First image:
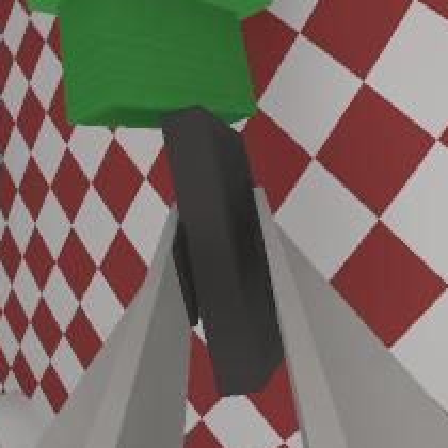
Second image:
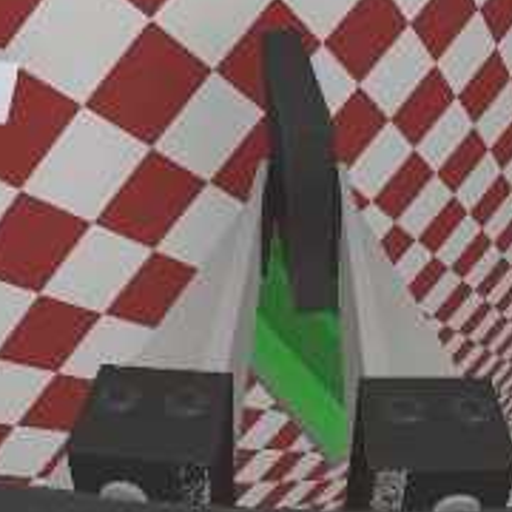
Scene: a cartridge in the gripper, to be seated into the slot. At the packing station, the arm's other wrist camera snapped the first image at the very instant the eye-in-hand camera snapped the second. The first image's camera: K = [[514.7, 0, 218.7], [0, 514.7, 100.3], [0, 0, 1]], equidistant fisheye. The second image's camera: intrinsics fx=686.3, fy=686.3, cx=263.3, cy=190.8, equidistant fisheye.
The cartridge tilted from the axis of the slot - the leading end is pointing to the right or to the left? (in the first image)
left
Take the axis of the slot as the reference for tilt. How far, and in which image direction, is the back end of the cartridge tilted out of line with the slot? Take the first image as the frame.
2.2° to the right
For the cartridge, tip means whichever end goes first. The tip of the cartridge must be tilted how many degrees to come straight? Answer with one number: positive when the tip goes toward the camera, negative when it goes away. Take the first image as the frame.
+2.9°
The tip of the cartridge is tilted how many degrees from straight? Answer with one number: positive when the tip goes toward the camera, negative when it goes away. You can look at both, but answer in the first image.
-2.9°
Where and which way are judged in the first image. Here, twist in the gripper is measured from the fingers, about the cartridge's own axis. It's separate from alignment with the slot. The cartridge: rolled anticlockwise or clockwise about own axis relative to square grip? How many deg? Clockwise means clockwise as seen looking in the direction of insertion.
11.9° anticlockwise
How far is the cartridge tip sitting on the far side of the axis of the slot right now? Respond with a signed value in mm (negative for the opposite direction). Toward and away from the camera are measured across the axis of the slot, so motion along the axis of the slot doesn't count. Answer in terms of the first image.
8.5
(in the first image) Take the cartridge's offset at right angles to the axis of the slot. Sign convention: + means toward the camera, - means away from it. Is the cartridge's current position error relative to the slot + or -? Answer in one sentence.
The error is -.
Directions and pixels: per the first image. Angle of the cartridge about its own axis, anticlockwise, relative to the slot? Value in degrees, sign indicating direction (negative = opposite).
-26.8
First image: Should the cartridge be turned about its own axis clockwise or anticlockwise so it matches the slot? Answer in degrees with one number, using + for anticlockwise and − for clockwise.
26.8
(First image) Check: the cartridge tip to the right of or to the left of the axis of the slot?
right
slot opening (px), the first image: [170, 119]
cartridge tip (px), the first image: [206, 125]
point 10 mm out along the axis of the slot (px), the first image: [176, 159]
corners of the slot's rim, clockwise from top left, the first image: [85, 122], [115, 107], [242, 117], [211, 128]
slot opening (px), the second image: [327, 285]
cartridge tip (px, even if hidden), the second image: [300, 258]
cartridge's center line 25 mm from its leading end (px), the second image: [298, 198]
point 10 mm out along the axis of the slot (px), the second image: [329, 262]
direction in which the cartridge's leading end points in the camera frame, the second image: [0.06, 0.71, 0.70]
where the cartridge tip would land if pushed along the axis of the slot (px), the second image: [300, 260]
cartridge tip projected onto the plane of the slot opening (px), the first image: [205, 121]
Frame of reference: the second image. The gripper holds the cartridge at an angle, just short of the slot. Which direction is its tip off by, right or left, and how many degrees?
Right, 2.4 degrees
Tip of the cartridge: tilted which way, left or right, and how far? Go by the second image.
2.4° to the right
